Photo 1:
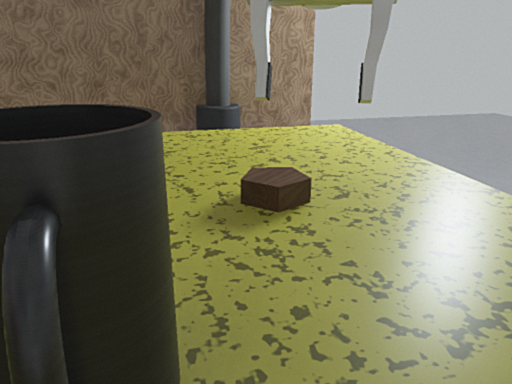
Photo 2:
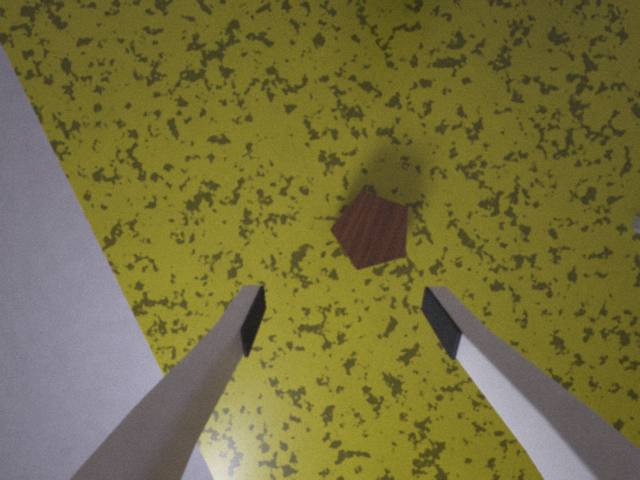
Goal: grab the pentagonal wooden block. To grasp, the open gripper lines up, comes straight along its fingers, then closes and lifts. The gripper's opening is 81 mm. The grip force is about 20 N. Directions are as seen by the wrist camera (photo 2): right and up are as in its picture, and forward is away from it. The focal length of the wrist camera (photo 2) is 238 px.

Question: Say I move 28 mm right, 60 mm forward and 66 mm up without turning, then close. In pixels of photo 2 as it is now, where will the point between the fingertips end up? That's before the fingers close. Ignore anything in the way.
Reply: (371, 193)

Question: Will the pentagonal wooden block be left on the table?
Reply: Yes

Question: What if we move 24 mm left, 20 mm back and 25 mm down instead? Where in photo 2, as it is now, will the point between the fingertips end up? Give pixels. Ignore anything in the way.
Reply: (292, 366)

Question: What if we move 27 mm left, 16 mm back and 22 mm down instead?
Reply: (286, 355)
